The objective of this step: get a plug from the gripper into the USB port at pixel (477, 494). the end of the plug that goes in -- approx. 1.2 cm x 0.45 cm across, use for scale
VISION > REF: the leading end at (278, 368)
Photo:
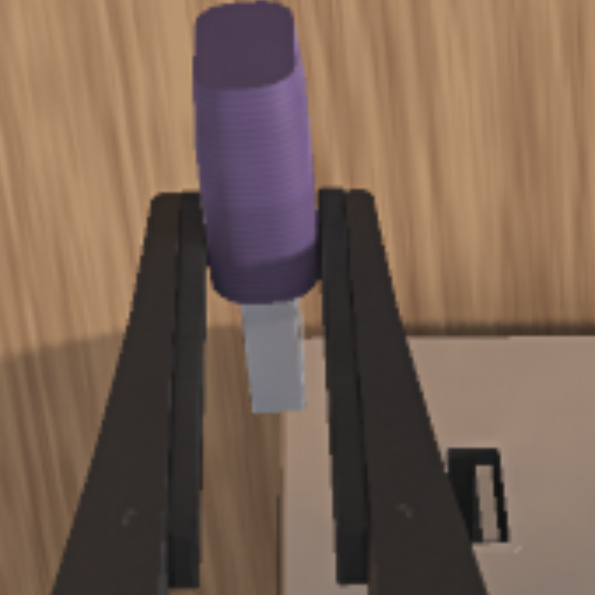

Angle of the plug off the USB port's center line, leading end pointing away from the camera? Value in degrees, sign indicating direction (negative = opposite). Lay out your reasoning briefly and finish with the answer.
If it were straight, the plug would be seen about 52° from end-on
It's seen about 52° from end-on
Its rear end leans 52 - 52 = 0°
Answer: 0
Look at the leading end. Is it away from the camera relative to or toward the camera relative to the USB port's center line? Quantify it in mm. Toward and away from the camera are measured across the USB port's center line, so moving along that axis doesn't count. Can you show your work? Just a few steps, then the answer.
Leading end at (278, 368), USB port at (477, 494)
Gap along the axis ≈ 12.6 mm
Pushed straight in, it lands at (279, 484)
Its miss has a component of 7.0 px away from the camera
Scale that way ≈ 7.77 px/mm
Offset = 7.0 / 7.77 = 0.9 mm
Answer: 0.9 mm away
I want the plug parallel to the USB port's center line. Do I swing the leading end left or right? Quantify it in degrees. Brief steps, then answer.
Leading end at (278, 368)
30 mm back along its center line: (246, 65)
If it were straight, that would be at (274, 64)
The difference has a component of 28.1 px left
At about 12.67 px/mm, that's 28.1 / 12.67 = 2.2 mm
Its rear end leans asin(2.2 / 30) = 4° that way, so its leading end points right
Answer: 4° left
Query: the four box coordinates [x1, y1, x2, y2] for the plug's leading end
[251, 323, 306, 416]
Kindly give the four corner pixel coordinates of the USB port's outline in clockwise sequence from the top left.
(445, 448), (498, 447), (510, 543), (453, 544)
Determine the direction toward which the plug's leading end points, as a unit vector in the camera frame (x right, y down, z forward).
[0.07, 0.88, 0.46]
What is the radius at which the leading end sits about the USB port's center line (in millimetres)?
17.2
